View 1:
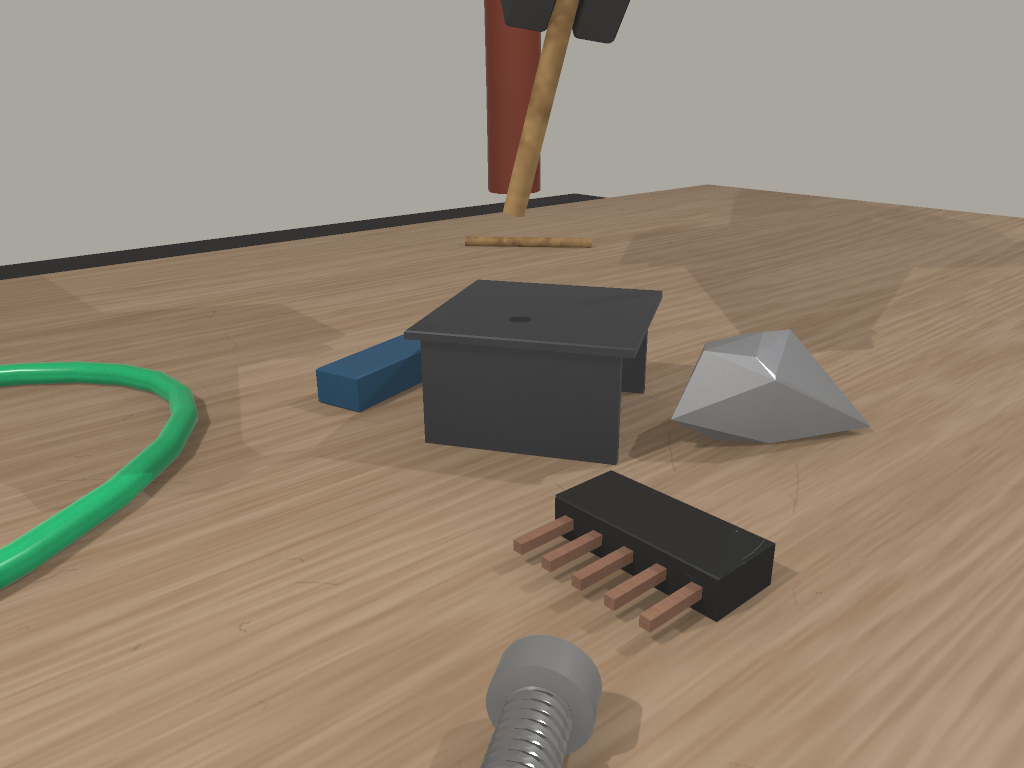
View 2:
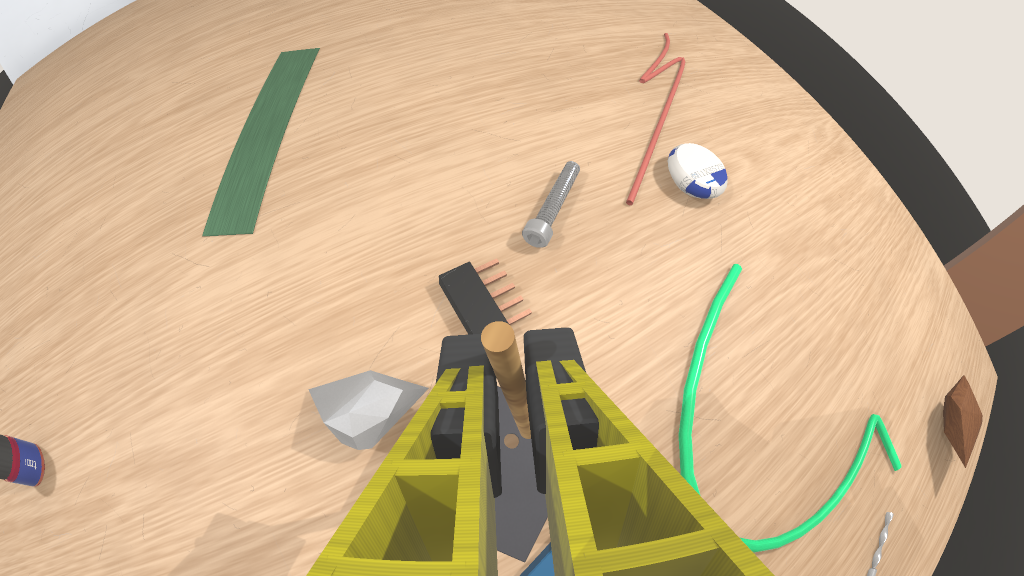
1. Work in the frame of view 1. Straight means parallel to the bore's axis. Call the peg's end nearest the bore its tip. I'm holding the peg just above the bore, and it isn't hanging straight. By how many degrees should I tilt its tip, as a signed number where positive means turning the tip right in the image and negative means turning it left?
14.3°
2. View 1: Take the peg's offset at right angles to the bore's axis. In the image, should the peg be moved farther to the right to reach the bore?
Yes
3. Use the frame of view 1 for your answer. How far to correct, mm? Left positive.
-1.5 mm
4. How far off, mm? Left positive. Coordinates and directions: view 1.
1.5 mm
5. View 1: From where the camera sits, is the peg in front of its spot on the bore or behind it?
in front
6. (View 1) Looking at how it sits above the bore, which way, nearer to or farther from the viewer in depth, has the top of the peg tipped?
Toward the viewer
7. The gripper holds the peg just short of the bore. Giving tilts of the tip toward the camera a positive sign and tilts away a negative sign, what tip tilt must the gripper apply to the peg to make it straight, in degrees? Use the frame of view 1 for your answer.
+2.6°
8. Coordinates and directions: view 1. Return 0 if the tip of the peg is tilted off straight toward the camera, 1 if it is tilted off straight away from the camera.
1
